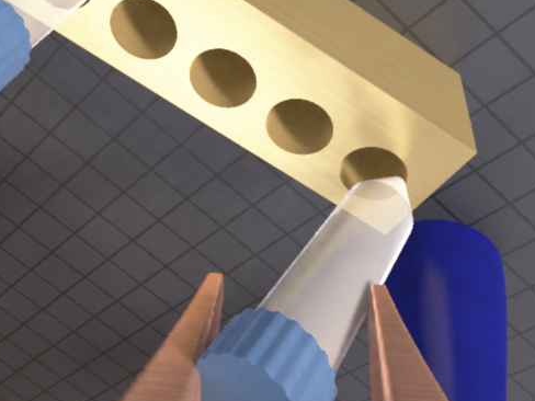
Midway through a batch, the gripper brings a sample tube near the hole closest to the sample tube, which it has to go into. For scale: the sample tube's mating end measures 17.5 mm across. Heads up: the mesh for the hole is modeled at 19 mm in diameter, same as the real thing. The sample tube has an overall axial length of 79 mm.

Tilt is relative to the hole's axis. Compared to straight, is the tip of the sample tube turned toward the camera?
No

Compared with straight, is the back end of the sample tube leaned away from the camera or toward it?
Toward the camera

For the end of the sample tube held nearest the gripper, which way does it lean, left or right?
left

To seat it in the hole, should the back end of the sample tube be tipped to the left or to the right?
right

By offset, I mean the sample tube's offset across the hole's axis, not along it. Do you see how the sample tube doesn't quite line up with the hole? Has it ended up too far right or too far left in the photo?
It's ended up too far right.

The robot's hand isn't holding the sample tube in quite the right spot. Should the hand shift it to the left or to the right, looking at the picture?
It should shift it to the left.
